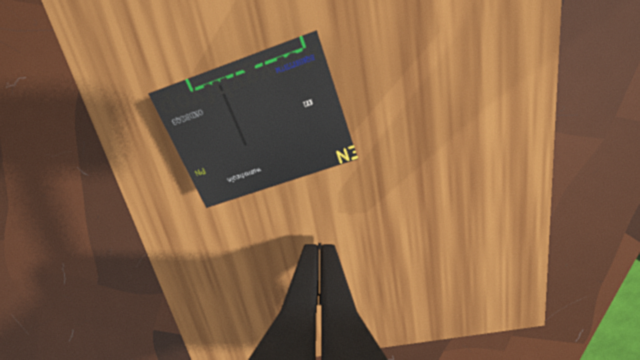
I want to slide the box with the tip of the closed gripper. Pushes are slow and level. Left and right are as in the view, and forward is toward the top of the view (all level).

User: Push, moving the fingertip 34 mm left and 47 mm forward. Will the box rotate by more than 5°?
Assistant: Yes

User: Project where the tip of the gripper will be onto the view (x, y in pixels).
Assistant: (240, 159)
